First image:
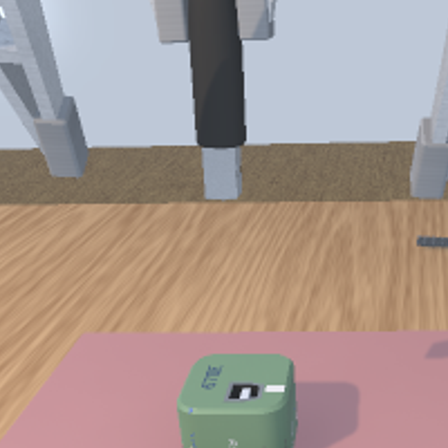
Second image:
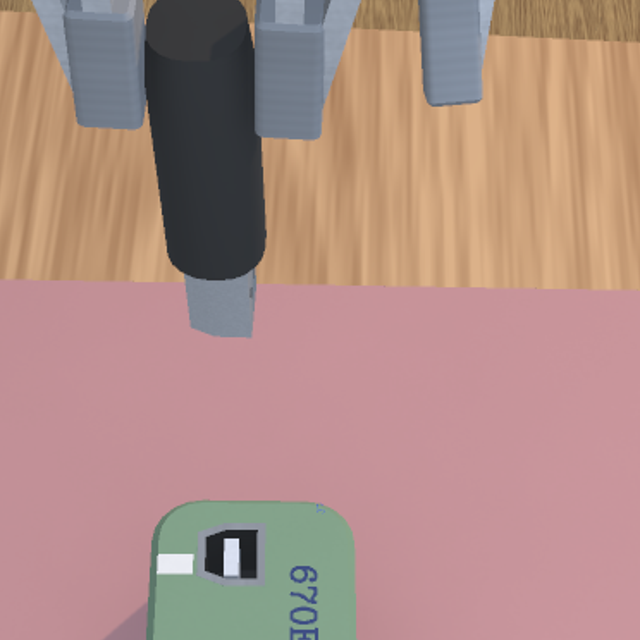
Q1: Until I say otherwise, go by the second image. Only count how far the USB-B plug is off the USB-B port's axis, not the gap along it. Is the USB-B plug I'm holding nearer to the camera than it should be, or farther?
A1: It's farther than it should be.
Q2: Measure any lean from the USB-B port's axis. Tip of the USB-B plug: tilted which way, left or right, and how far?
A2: 2° to the right
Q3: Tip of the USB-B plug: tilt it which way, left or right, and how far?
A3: 2° to the left
